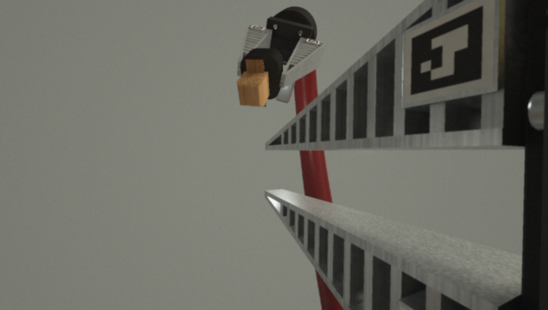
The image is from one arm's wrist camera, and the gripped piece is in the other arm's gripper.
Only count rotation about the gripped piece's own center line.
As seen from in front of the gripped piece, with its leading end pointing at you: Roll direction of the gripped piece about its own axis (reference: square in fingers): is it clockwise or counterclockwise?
counterclockwise
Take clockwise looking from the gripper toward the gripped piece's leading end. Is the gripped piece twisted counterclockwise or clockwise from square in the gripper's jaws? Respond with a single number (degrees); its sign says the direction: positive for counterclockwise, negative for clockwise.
-12
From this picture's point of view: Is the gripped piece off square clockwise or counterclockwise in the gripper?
counterclockwise
